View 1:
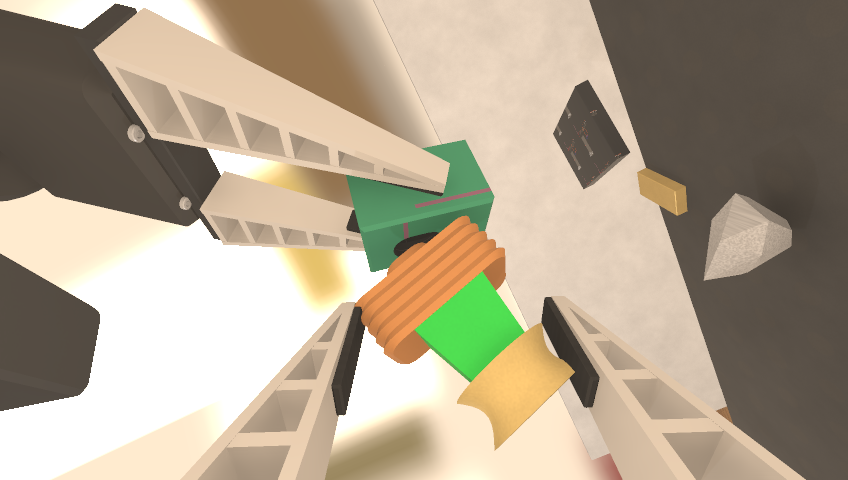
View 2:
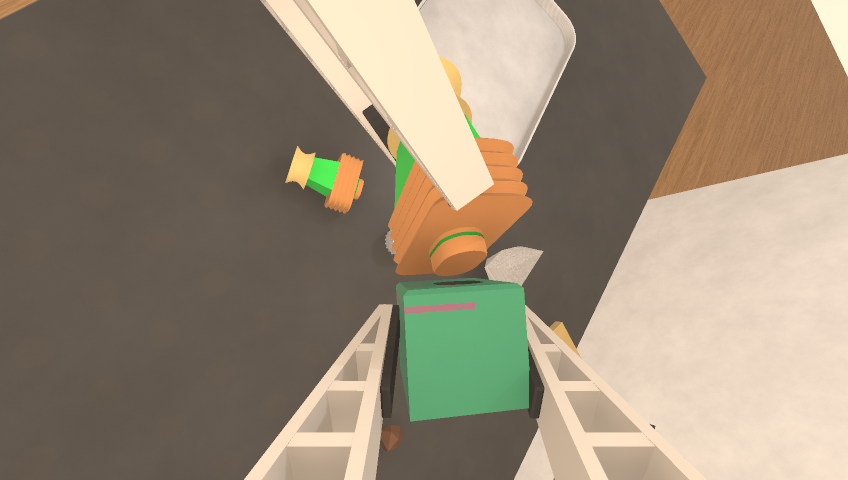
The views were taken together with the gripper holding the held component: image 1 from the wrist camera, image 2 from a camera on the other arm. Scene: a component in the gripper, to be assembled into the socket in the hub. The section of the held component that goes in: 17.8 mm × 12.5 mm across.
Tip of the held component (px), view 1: (407,261)
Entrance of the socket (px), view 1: (419,245)
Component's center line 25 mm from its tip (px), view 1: (457,315)
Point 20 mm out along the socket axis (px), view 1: (437,297)
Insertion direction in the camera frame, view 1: [-0.29, -0.82, 0.50]
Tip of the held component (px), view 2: (460,264)
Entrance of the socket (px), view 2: (457,282)
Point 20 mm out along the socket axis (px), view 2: (453,210)
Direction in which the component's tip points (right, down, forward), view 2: [0.18, 0.91, -0.38]
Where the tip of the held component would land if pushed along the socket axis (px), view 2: (461,283)
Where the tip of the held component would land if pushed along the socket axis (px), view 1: (403,248)
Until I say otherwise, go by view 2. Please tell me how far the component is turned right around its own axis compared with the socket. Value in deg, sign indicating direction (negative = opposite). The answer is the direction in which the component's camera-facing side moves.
+13
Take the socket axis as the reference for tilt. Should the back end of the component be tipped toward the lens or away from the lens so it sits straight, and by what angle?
Toward the lens, 20°
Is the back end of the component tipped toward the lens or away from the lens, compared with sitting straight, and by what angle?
Away from the lens, 20°
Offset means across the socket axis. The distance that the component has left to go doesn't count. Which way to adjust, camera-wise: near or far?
Far.
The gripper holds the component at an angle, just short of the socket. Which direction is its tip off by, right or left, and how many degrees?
Right, 9 degrees
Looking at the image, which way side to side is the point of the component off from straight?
Right
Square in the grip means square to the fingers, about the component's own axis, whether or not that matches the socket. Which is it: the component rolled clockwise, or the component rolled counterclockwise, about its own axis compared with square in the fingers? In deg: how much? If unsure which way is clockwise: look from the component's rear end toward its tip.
14 deg counterclockwise
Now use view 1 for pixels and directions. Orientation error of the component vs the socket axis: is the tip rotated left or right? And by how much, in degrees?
21 deg left
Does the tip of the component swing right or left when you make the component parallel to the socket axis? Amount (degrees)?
21 deg right
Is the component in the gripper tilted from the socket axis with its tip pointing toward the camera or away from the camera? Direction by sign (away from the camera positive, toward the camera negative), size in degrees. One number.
+2
